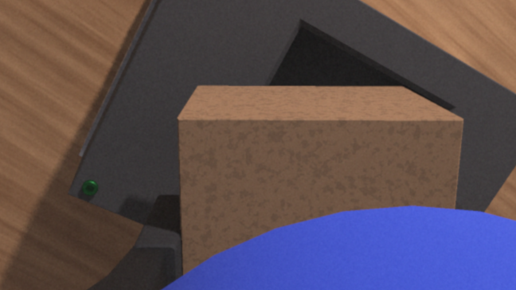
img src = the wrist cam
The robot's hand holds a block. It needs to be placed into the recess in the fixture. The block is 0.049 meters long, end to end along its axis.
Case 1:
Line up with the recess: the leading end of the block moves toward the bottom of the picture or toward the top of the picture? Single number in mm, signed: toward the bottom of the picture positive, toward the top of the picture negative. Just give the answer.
-2

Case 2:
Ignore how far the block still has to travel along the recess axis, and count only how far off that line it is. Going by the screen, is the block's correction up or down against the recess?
The correction is up on the screen.

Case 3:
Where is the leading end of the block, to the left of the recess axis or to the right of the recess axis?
Left

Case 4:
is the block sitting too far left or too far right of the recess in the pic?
too far left

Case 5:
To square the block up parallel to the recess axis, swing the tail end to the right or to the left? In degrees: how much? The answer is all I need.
Right, 7.9°

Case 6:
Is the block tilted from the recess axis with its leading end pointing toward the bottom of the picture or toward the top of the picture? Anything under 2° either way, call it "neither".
Down

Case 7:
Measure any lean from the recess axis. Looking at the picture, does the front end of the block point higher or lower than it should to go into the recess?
lower

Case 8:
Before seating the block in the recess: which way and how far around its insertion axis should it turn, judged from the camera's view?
clockwise 28.1°

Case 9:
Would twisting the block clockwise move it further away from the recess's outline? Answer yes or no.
No
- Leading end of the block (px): (298, 184)
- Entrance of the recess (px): (333, 147)
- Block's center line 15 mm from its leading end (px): (302, 200)
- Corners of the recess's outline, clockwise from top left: (302, 27), (448, 109), (359, 251), (215, 186)
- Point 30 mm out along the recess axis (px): (360, 180)
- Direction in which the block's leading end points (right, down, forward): [-0.02, -0.26, 0.97]
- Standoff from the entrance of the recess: 26 mm
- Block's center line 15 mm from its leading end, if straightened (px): (310, 204)
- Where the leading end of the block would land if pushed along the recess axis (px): (281, 155)
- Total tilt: 9.3°
